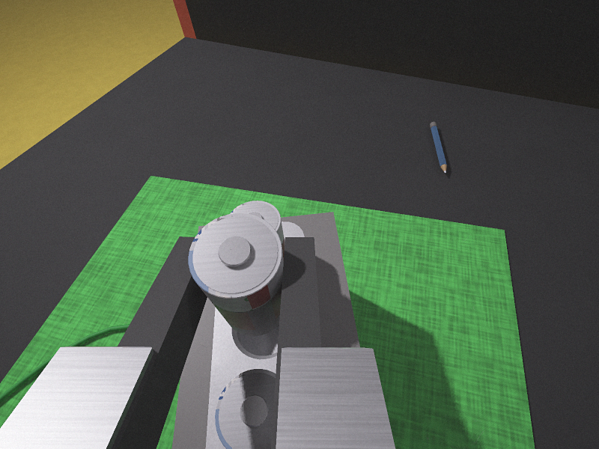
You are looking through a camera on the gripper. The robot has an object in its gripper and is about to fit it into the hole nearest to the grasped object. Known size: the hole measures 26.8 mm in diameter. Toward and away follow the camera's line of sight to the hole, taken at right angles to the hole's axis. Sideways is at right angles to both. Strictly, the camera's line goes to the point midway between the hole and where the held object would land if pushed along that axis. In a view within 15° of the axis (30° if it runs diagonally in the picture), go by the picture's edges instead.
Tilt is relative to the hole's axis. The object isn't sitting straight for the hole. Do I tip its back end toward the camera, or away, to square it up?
Away

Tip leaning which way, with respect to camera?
Away from the camera.
